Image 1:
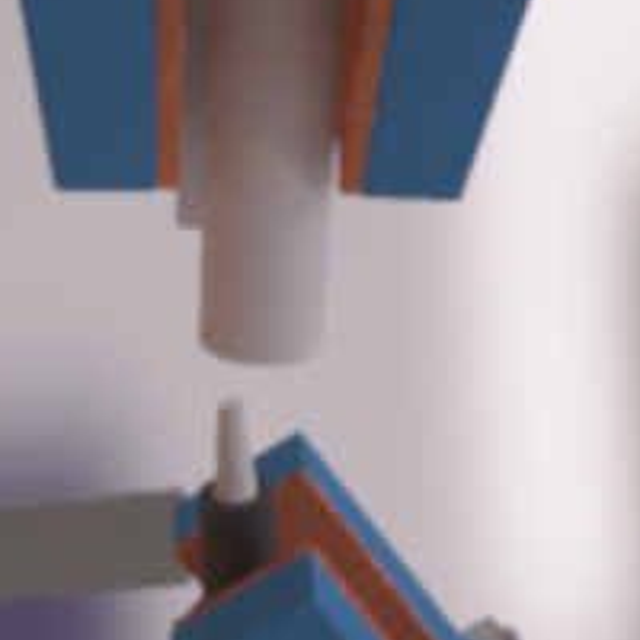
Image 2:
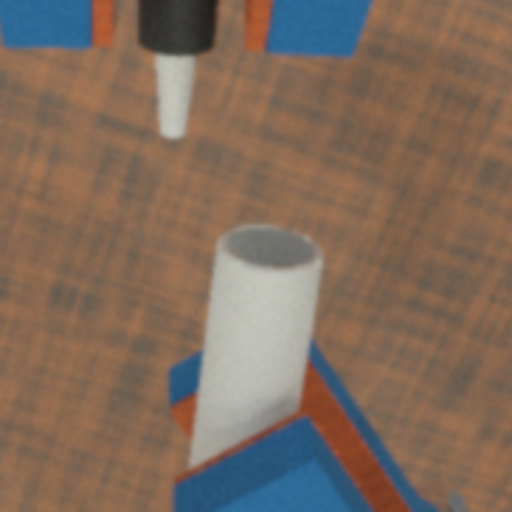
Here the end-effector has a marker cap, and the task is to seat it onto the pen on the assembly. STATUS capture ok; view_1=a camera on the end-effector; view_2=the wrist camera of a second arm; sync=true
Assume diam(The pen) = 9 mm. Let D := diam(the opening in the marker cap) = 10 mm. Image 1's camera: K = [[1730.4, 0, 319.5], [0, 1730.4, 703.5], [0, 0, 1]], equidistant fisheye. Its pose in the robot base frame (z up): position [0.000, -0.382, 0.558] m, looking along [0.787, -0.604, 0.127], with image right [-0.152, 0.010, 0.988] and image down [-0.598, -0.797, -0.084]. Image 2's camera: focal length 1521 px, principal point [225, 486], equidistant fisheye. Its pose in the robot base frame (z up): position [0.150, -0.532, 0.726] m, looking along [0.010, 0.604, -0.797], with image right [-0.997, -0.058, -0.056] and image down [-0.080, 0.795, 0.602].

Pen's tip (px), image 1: [230, 403]
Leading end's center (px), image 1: [261, 343]
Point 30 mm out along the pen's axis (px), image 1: [216, 130]
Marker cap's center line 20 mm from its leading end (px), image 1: [270, 140]
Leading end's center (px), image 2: [270, 246]
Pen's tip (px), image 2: [172, 132]
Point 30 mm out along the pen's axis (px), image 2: [163, 358]
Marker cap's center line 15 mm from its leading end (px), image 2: [254, 362]
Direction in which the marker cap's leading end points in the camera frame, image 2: [0.12, -0.82, -0.56]
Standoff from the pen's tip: 12.2 mm
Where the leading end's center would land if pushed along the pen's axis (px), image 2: [279, 149]
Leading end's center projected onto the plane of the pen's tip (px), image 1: [266, 455]

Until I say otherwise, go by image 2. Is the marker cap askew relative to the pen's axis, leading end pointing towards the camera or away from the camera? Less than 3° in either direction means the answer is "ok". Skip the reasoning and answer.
Away

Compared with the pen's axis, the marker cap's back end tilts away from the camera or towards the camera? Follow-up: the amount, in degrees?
Towards, 5°

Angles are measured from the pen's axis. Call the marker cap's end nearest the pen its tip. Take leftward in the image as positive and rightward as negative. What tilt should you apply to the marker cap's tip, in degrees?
3°

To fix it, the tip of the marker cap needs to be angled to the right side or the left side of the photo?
It needs to be angled to the left side.

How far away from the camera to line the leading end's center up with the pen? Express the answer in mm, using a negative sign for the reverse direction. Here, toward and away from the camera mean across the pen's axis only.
2.6

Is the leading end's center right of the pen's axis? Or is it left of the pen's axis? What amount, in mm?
Right, 11.6 mm

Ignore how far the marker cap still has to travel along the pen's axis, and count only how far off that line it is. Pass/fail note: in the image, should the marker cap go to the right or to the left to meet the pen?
To the left
